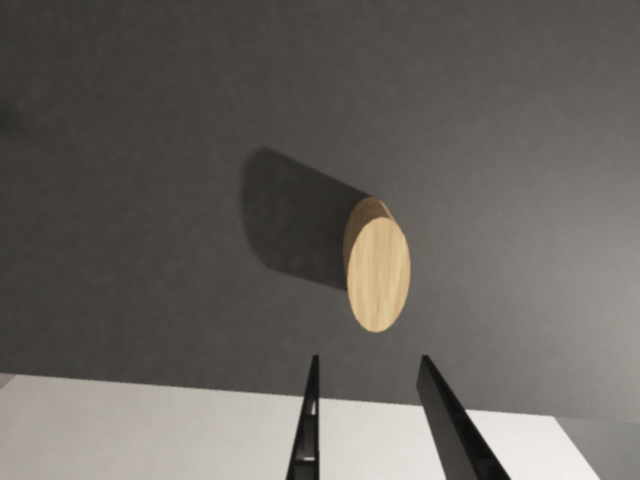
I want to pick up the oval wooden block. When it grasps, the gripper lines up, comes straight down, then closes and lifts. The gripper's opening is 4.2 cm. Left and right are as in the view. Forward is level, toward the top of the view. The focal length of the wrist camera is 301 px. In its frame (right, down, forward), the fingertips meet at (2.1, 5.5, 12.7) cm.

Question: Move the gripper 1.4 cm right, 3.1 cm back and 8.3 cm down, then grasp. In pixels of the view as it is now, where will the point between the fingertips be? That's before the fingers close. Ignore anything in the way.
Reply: (368, 307)

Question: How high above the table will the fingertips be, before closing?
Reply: 2.4 cm

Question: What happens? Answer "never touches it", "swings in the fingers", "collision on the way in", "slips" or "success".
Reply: success

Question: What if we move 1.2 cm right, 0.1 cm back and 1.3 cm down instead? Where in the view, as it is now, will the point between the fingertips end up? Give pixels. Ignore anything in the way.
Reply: (390, 348)

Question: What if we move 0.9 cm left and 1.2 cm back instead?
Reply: (346, 391)

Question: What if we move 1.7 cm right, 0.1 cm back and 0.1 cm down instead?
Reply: (409, 368)
